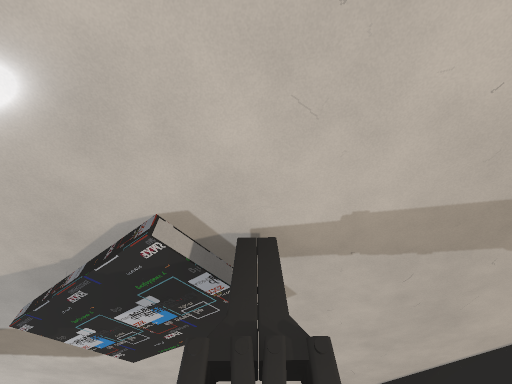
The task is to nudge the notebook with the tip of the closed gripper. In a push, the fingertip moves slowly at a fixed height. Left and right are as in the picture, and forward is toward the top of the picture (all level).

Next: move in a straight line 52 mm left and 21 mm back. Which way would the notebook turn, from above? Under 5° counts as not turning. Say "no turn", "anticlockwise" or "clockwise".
anticlockwise

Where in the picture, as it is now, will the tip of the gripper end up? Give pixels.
[164, 276]

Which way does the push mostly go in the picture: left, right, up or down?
left

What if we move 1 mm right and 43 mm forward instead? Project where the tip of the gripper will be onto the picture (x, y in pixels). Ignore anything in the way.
[260, 186]

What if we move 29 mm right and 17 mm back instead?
[309, 271]

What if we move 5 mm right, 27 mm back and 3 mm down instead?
[266, 276]

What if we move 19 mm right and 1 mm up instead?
[293, 253]
